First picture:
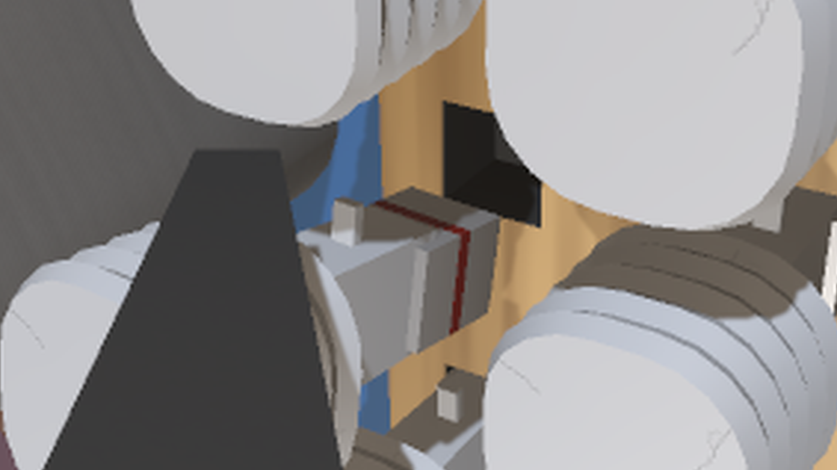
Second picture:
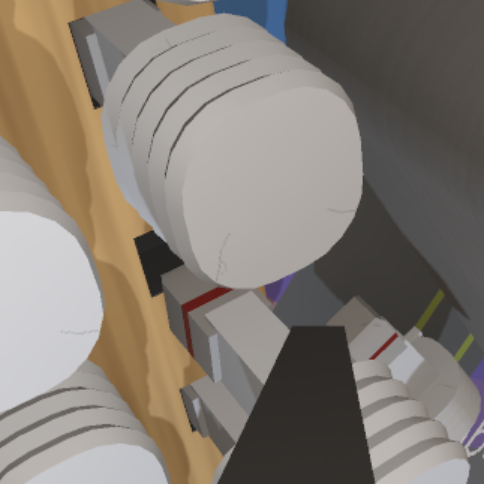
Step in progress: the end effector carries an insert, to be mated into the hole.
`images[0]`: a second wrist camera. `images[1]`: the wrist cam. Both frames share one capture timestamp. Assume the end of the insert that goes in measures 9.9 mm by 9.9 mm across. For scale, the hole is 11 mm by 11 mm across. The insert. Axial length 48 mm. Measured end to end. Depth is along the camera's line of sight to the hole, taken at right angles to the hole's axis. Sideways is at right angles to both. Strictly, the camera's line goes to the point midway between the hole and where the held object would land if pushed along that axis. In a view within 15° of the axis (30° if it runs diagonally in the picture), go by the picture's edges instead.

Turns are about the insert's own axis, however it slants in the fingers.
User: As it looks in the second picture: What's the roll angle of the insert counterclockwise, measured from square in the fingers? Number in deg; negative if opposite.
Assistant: +6
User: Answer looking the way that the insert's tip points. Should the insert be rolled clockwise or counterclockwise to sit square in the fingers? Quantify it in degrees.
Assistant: 6° clockwise
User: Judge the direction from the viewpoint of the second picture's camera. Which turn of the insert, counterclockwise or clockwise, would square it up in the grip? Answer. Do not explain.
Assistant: Clockwise
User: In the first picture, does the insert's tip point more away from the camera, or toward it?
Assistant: Away
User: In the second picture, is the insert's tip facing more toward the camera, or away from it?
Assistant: Away
